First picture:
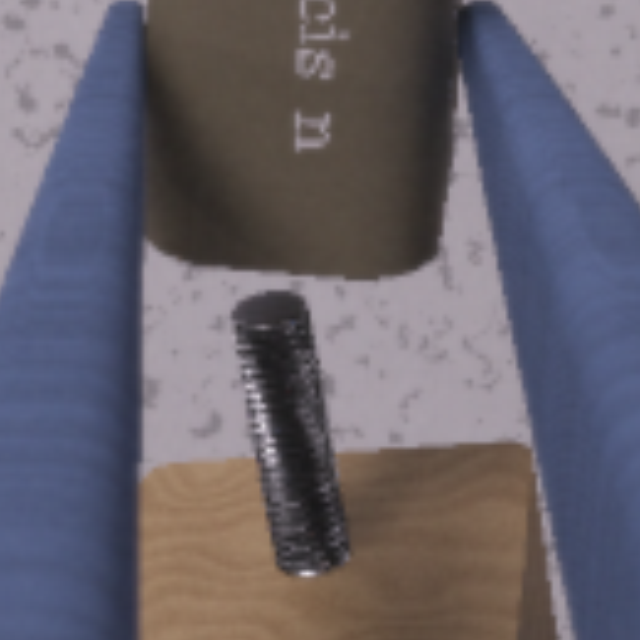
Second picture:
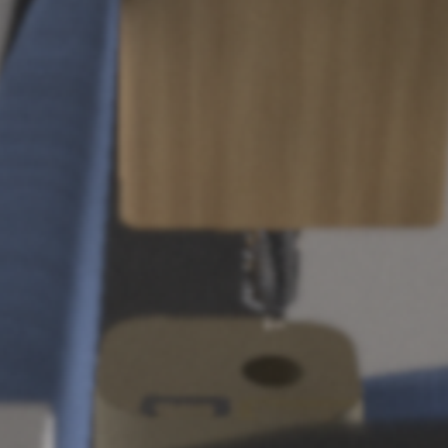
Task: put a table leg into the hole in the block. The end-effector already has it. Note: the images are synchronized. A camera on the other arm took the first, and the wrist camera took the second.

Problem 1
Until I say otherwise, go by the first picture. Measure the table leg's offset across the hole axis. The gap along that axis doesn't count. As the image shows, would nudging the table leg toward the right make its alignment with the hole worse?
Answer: No
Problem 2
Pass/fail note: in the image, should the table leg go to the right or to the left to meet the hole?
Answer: To the right
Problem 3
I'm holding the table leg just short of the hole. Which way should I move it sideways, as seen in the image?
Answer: Right.
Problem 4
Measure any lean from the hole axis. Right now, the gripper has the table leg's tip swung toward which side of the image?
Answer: Left
